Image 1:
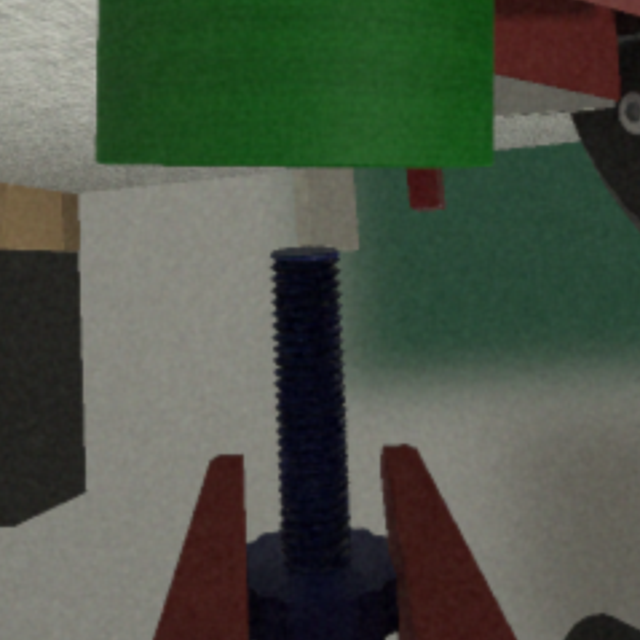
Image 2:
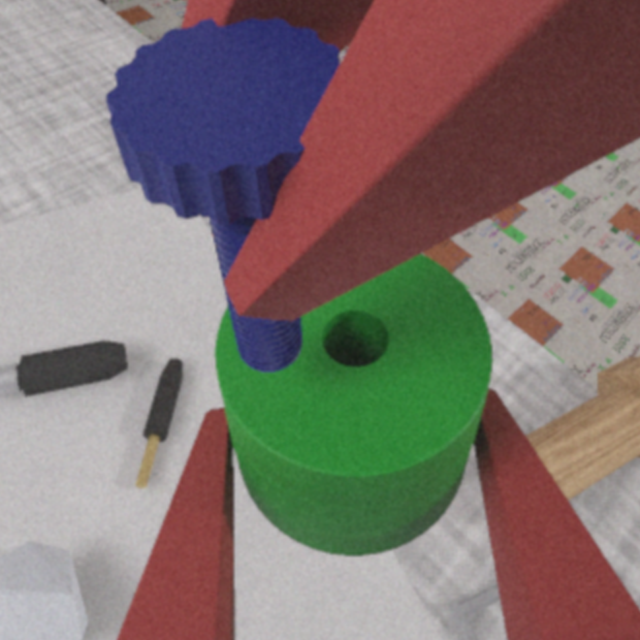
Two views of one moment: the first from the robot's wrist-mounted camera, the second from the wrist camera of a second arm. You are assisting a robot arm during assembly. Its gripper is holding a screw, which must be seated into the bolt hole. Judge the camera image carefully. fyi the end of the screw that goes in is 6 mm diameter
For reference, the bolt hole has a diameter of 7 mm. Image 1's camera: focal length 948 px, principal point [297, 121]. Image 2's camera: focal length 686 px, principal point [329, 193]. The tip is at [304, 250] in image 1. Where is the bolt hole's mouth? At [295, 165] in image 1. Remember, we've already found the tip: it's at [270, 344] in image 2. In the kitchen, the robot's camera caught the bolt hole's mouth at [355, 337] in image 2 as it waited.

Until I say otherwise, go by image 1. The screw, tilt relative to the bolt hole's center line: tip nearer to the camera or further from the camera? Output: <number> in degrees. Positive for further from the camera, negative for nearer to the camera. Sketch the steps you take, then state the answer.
Tip at [304, 250]
20 mm back along its center line: [314, 493]
If it were straight, that would be at [303, 496]
The difference has a component of 2.7 px further from the camera
At about 4.36 px/mm, that's 2.7 / 4.36 = 0.6 mm
Its tail end leans asin(0.6 / 20) = 2° that way, so its tip points nearer to the camera
So: -2
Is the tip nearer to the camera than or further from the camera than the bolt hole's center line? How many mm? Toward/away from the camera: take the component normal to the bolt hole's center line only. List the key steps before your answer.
Image 1: tip at [304, 250], bolt hole at [295, 165]
Image 2: tip at [270, 344], bolt hole at [355, 337]
Let g be the gap along the axis, d the offset away from image 1's camera, and s the offset to the right in image 1
s ≈ 0.7 mm
In image 1 it looks 7.1 mm out along the axis: 1.0 g - 0.01 d = 7.1
In image 2 it looks -7.7 mm across the axis (right is positive): -0.84 d + 0.54 s = -7.7
Solving: g = 7.2 mm, d = 9.6 mm
So: 9.6 mm further
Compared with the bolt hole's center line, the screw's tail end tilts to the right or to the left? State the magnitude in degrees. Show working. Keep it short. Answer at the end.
Tip at [304, 250]
20 mm back along its center line: [314, 493]
If it were straight, that would be at [303, 496]
The difference has a component of 11.3 px to the right
At about 12.15 px/mm, that's 11.3 / 12.15 = 0.9 mm
Its tail end leans asin(0.9 / 20) = 3° that way, so its tip points to the left
So: 3 degrees right
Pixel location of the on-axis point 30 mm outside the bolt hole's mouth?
[293, 585]
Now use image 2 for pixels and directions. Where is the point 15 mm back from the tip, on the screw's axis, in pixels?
[254, 240]
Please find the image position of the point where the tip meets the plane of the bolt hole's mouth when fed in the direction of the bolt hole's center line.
[276, 385]
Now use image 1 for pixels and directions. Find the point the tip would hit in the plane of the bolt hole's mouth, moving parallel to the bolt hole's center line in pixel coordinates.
[305, 163]
